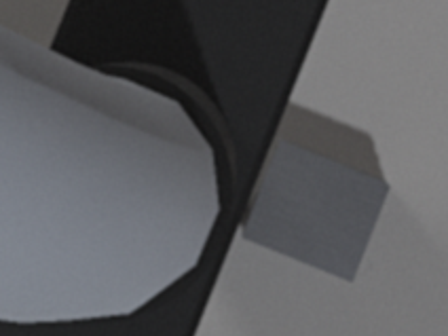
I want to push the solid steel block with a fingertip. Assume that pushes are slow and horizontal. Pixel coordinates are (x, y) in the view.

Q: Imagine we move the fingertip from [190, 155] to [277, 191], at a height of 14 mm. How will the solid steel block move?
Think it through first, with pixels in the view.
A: In the view, it goes mostly right.
The center of mass is at [314, 207].
The push's line passes through the center of mass.
Pushing right, through the center of mass, slides it with almost no turn.
Answer: It slides along with almost no turn.
